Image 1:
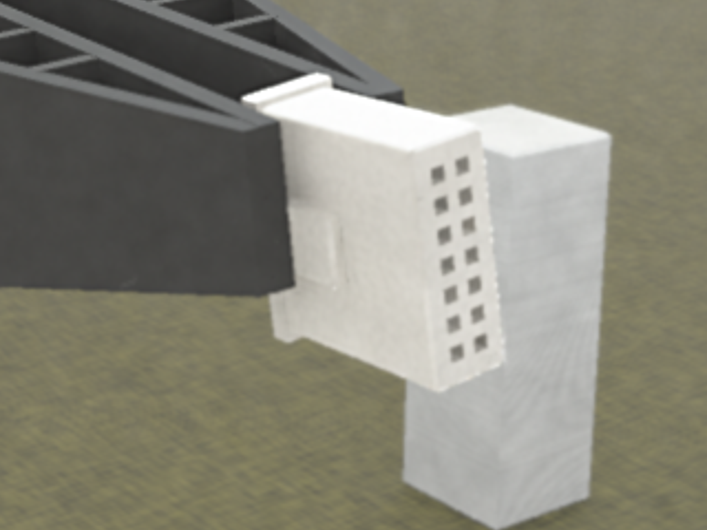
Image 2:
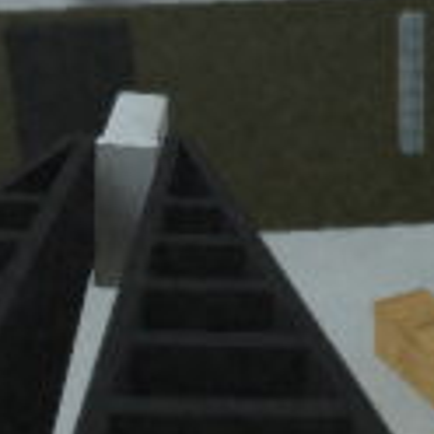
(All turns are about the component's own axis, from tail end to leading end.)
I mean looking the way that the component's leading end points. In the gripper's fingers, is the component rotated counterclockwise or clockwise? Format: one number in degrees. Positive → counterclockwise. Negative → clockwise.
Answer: -3
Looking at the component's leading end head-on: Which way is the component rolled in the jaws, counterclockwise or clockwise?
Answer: Counterclockwise
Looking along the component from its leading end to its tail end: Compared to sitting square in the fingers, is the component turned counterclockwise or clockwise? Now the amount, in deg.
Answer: Counterclockwise, 3 deg
